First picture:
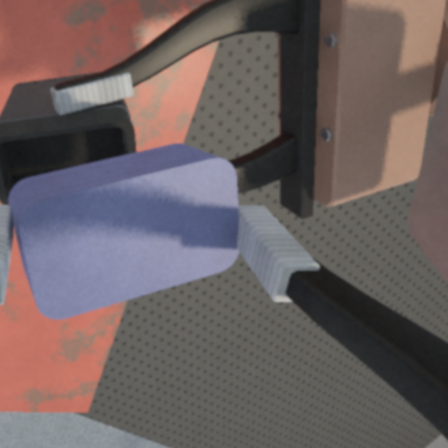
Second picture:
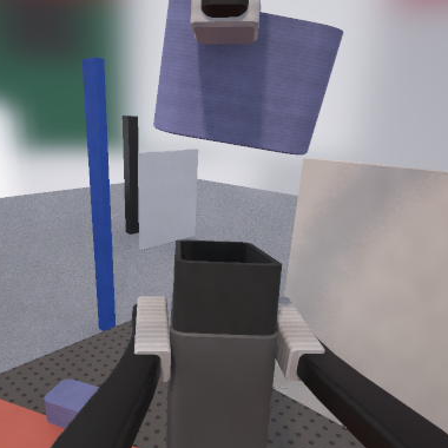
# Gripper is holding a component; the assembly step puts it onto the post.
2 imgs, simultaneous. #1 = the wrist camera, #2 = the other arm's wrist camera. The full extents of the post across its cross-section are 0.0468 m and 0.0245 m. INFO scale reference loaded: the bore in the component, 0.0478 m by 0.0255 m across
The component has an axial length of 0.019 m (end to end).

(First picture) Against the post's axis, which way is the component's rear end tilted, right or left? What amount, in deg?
Right, 15 degrees
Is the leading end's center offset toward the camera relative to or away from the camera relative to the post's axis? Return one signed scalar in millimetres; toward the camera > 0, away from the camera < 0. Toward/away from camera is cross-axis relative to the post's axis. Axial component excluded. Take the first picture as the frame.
-1.7
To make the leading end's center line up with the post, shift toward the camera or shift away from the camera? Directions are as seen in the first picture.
Toward
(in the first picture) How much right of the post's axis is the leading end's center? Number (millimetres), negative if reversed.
12.5
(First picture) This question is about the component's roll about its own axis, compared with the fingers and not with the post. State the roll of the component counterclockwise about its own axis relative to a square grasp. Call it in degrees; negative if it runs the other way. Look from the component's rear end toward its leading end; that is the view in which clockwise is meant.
11
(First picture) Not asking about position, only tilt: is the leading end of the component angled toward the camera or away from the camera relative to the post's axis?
Away
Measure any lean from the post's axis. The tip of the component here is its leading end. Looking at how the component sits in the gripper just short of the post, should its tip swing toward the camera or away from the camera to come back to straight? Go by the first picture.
Its tip should swing 8° toward the camera.
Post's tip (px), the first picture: [64, 166]
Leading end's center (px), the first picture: [110, 212]
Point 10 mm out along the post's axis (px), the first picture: [64, 178]
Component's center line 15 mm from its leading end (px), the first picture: [131, 232]
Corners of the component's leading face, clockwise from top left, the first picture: [3, 183], [193, 138], [201, 237], [27, 286]
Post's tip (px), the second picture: [219, 250]
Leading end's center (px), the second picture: [221, 127]
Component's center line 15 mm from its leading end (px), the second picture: [236, 53]
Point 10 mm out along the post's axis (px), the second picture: [221, 213]
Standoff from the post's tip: 30.0 mm
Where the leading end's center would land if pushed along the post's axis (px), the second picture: [214, 256]
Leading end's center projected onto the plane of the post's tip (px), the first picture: [103, 168]
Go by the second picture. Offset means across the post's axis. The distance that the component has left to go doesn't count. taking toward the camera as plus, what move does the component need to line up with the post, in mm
-12.5 mm
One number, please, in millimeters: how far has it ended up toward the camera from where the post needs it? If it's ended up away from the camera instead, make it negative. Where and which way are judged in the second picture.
+12.5 mm
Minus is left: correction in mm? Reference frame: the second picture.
1.3 mm
